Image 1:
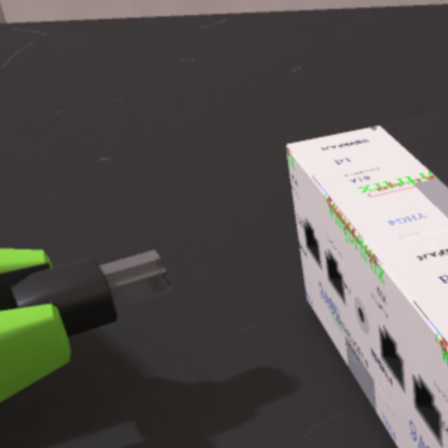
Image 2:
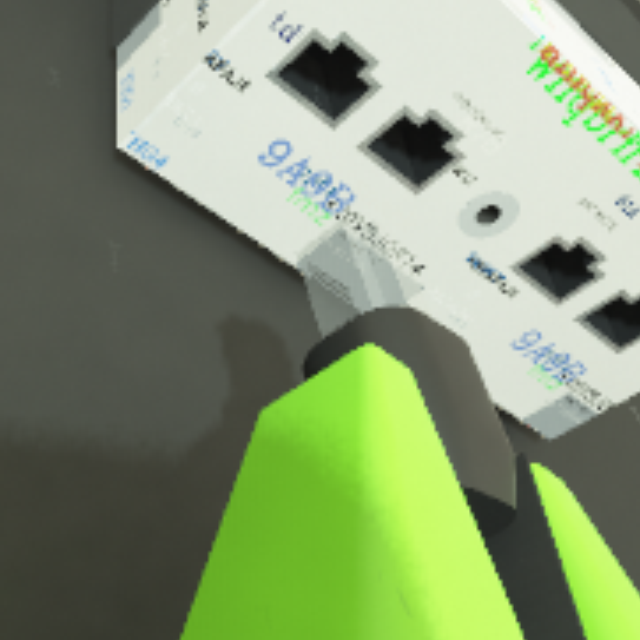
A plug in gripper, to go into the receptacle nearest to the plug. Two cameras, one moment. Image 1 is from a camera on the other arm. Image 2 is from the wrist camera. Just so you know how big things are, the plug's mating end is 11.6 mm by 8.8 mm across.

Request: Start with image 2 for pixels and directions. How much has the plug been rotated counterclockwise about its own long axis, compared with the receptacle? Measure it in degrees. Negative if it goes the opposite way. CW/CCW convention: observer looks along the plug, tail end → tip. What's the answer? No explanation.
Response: -2
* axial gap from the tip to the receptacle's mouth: 40.6 mm

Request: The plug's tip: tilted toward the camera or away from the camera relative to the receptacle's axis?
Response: toward

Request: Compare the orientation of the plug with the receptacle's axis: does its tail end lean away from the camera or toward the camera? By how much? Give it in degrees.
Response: 7 degrees away
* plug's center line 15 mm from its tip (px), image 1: [105, 288]
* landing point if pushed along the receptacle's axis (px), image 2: [306, 63]
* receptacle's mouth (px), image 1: [312, 244]

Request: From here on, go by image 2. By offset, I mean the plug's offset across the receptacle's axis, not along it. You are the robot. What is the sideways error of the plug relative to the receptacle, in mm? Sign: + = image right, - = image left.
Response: -1.9 mm
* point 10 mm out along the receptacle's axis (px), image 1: [277, 252]
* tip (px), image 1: [162, 271]
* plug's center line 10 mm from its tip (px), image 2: [372, 320]

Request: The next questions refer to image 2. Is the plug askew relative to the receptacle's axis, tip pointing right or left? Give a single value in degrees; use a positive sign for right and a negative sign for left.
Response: -5
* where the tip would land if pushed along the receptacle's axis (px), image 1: [307, 236]
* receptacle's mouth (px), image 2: [324, 81]
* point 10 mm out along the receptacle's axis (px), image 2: [334, 122]
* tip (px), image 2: [348, 255]

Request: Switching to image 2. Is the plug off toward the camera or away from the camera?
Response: toward the camera
